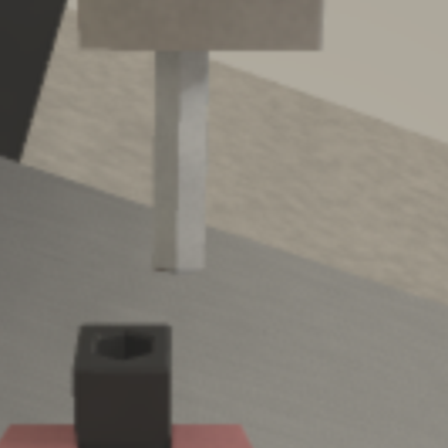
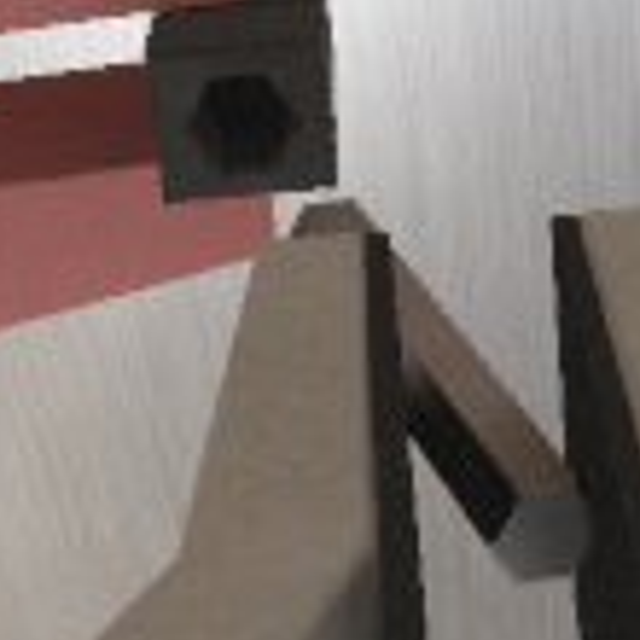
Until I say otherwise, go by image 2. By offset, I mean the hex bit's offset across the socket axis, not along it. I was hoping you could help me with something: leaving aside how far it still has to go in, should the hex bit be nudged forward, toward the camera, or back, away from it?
forward
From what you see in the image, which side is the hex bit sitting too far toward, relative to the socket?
The right
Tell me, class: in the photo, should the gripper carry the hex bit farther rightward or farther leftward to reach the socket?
It should carry it farther leftward.
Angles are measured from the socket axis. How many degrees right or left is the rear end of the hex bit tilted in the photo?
15° right.
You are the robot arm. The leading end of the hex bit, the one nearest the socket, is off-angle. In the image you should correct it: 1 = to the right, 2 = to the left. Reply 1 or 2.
1
